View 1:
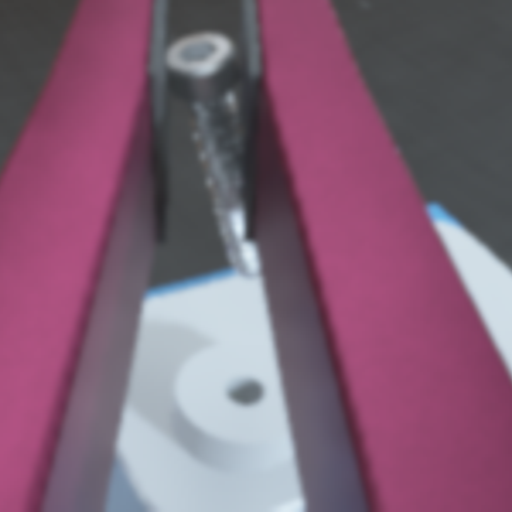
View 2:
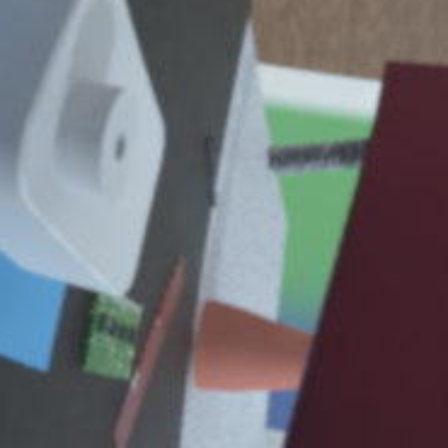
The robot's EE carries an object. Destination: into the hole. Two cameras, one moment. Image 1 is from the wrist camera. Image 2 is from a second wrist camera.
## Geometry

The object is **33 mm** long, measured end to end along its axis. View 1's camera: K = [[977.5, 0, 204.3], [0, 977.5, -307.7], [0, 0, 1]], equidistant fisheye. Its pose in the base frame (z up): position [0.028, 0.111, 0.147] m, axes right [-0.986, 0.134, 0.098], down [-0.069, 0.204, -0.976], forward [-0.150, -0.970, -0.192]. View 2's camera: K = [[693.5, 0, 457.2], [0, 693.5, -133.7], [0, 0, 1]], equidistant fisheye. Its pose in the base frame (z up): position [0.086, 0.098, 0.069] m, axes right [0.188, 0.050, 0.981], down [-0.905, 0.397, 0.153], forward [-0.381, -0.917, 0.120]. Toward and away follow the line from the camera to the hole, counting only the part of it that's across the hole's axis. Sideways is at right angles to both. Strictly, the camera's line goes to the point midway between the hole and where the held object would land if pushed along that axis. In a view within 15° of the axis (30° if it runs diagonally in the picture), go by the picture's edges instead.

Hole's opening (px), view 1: (245, 390)
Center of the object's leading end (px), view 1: (253, 265)
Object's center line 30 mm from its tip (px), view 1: (202, 71)
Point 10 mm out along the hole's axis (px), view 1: (254, 346)
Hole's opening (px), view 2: (120, 145)
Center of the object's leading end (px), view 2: (270, 160)
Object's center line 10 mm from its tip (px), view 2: (333, 155)
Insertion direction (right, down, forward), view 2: [-0.98, -0.15, -0.12]
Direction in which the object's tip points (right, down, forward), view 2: [-0.99, 0.14, -0.04]
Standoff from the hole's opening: 24 mm
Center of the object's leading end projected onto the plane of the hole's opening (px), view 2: (122, 131)
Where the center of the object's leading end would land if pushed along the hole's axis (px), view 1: (231, 383)
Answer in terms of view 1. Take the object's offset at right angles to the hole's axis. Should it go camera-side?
Yes.
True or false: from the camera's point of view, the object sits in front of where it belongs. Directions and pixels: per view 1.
False
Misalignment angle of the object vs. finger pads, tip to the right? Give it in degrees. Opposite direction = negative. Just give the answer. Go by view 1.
11.8
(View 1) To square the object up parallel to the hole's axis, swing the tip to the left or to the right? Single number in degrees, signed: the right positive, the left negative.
-17.2
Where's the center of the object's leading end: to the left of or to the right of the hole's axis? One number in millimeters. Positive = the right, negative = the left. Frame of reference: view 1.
-2
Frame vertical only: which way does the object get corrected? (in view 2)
Toward the bottom
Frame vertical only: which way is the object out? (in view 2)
Toward the top
